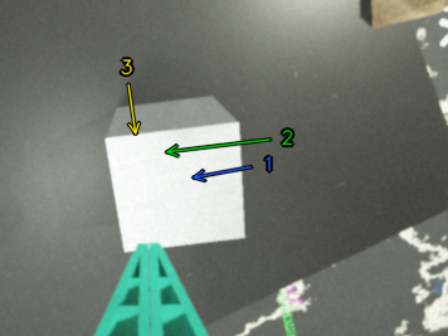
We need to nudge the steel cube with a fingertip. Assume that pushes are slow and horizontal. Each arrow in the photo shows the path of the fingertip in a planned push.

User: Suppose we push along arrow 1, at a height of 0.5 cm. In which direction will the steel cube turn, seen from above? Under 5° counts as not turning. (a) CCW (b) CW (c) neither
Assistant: b
